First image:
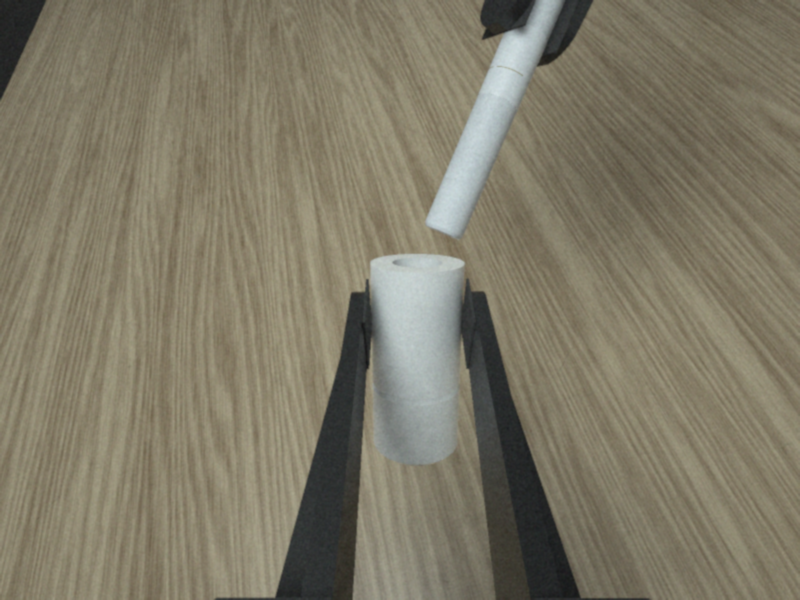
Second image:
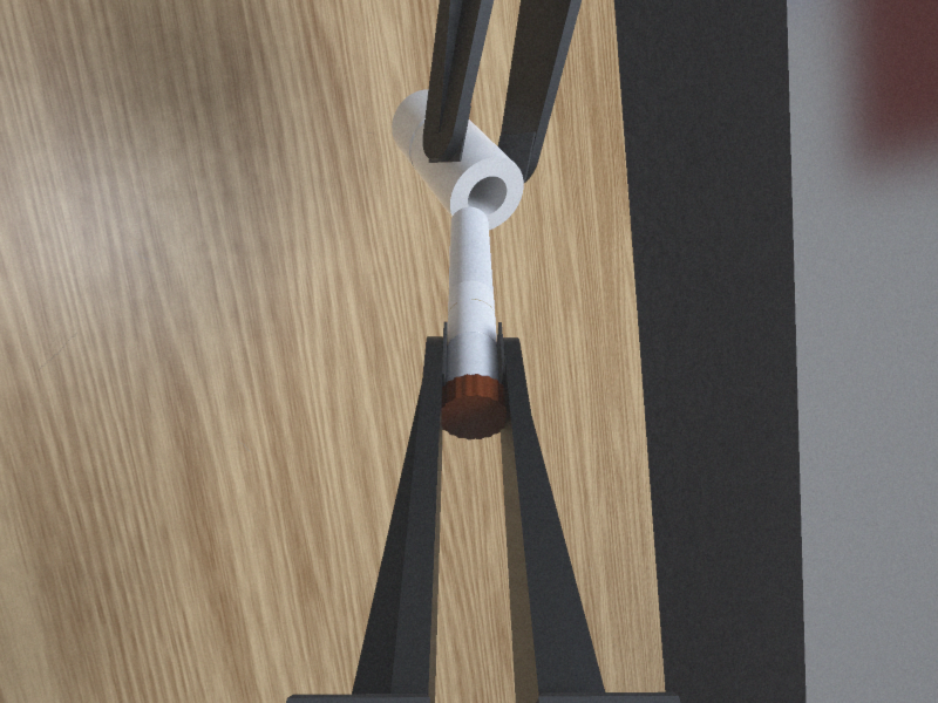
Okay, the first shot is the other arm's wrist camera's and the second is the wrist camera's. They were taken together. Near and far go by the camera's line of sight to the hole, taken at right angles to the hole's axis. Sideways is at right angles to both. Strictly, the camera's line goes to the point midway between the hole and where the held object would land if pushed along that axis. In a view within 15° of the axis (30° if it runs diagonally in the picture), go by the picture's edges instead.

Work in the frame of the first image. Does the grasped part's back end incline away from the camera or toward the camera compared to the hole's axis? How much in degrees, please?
Away, 10 deg
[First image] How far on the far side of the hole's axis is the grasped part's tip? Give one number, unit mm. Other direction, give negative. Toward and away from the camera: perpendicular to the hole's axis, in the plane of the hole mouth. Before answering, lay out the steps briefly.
The first image: tip at (442, 232), hole at (417, 262)
The second image: tip at (469, 222), hole at (487, 196)
Let g be the gap along the axis, d the offset away from the first image's camera, and s the offset to the right in the first image
s ≈ 7.3 mm
In the first image it looks 9.0 mm out along the axis: 0.98 g + 0.2 d - 0.01 s = 9.0
In the second image it looks -9.7 mm across the axis (right is positive): -0.93 d - 0.37 s = -9.7
Solving: g = 7.7 mm, d = 7.5 mm
=> +7.5
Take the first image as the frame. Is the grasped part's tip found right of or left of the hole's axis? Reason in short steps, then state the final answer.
Tip at (442, 232), hole at (417, 262)
Gap along the axis ≈ 7.7 mm
Pushed straight in, it lands at (441, 257)
Its miss has a component of 24.5 px right
Scale that way ≈ 3.37 px/mm
Offset = 24.5 / 3.37 = 7.3 mm
=> Right
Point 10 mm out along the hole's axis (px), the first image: (417, 227)
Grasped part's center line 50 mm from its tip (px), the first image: (512, 69)
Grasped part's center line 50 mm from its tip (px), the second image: (471, 324)
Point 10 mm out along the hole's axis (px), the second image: (501, 211)
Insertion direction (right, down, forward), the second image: [-0.41, -0.67, 0.61]
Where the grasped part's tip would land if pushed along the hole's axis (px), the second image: (459, 210)
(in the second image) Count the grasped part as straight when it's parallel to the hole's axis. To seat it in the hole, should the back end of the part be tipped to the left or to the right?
right
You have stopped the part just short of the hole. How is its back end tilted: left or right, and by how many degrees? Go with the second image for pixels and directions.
Left, 17°
